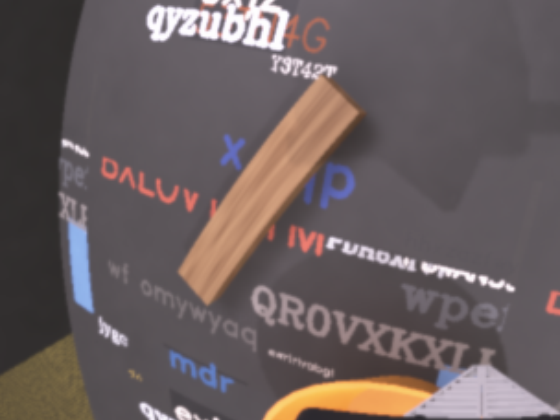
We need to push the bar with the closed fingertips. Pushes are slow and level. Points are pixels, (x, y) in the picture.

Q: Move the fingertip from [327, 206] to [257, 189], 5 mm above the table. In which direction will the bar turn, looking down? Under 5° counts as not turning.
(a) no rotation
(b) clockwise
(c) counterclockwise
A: c

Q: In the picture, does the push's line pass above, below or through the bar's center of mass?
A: Above it

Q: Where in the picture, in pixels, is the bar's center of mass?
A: [258, 200]
